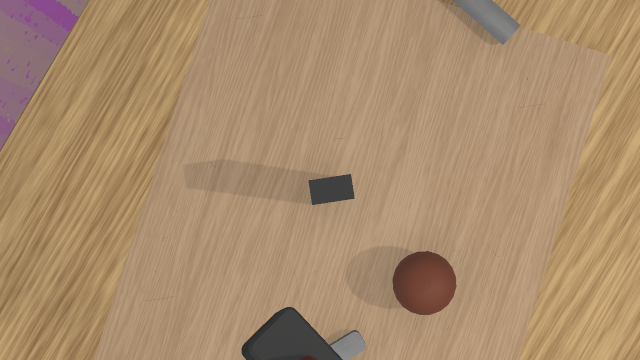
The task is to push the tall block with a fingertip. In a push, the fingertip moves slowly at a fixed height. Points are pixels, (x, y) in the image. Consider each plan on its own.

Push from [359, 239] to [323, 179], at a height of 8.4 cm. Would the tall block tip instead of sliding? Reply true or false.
true

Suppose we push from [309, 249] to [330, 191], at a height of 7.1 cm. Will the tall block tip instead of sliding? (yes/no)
yes
